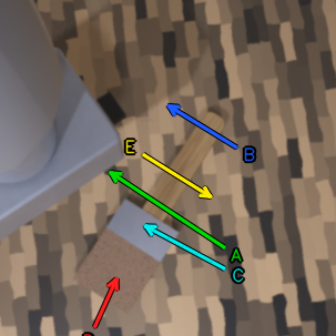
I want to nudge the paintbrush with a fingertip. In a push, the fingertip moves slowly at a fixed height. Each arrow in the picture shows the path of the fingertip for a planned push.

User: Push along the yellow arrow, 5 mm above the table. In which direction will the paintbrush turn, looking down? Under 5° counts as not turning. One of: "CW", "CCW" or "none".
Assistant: CW
